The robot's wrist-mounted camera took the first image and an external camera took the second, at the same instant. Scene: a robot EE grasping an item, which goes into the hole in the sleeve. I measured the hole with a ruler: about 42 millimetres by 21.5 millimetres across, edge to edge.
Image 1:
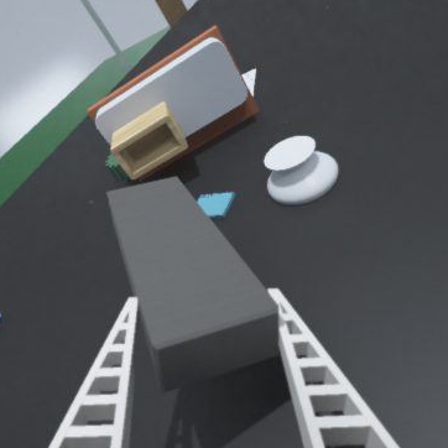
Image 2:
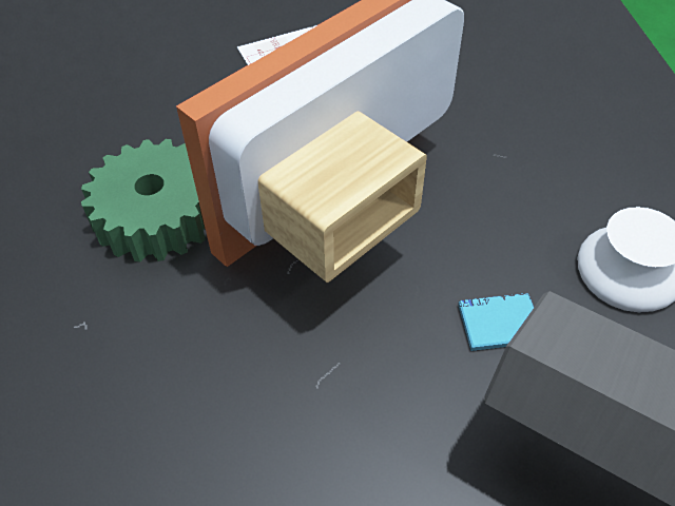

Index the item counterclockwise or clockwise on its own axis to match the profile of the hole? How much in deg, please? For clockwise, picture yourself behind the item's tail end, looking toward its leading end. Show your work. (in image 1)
Across its leading end, its midline runs from (111, 206) to (176, 192)
Matched to the hole, that would run from (117, 218) to (171, 179)
So it's rolled about 26° clockwise
Final answer: 26° counterclockwise
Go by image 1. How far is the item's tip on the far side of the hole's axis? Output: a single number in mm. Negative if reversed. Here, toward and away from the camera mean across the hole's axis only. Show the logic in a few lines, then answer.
Image 1: leading end at (144, 199), hole at (149, 149)
Image 2: leading end at (515, 342), hole at (376, 218)
Let g be the gap along the axis, d the offset away from image 1's camera, and s the offset to the right in image 1
s ≈ -5.6 mm
In image 1 it looks 29.2 mm out along the axis: 0.41 g + 0.91 d + 0.02 s = 29.2
In image 2 it looks 57.1 mm out along the axis: 0.9 g + 0.2 d + 0.39 s = 57.1
Solving: g = 65.2 mm, d = 2.8 mm
Final answer: 2.8
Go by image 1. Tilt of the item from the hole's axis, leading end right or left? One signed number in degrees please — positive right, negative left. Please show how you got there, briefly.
Leading end at (144, 199)
50 mm back along its center line: (166, 242)
If it were straight, that would be at (147, 254)
The difference has a component of 19.4 px right
At about 2.1 px/mm, that's 19.4 / 2.1 = 9.2 mm
Its tail end leans asin(9.2 / 50) = 11° that way, so its leading end points left
Final answer: -11
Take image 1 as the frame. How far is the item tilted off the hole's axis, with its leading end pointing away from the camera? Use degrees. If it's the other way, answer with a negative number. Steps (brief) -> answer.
If it were straight, the item would be seen about 32° from end-on
It's seen about 27° from end-on
Its tail end leans 32 - 27 = 5° closer to the camera, so its leading end points farther from the camera
Final answer: 5
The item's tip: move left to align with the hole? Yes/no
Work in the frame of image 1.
no
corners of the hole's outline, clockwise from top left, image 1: (117, 152), (165, 122), (181, 145), (133, 173)
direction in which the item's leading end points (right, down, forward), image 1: [-0.26, -0.38, 0.89]
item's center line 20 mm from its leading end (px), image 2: (577, 373)
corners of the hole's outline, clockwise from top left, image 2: (333, 231), (418, 167), (413, 207), (334, 270)
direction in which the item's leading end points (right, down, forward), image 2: [-0.83, -0.42, 0.36]
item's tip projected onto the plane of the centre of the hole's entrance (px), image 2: (363, 228)
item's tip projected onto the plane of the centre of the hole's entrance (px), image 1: (142, 153)
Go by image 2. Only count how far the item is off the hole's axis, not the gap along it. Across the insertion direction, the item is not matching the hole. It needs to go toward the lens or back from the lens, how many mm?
Back from the lens, 3.5 mm.
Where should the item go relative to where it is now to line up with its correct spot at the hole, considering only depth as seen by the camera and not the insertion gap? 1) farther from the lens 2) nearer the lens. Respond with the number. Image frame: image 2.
1
